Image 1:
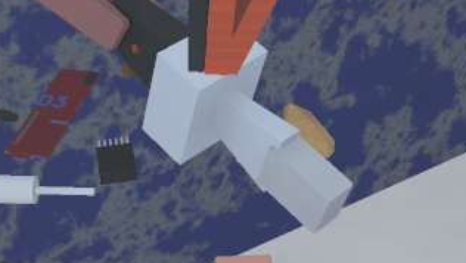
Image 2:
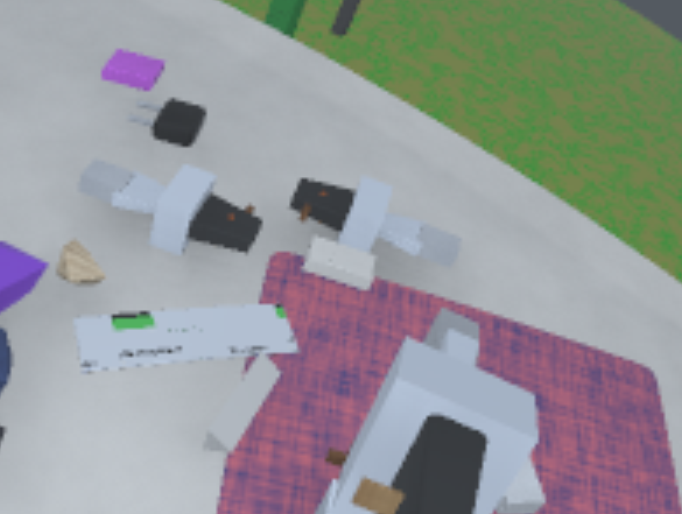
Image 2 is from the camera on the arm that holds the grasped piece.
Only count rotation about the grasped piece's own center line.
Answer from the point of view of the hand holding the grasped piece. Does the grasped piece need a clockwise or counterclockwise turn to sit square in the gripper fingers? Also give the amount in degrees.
Counterclockwise, 27.7°
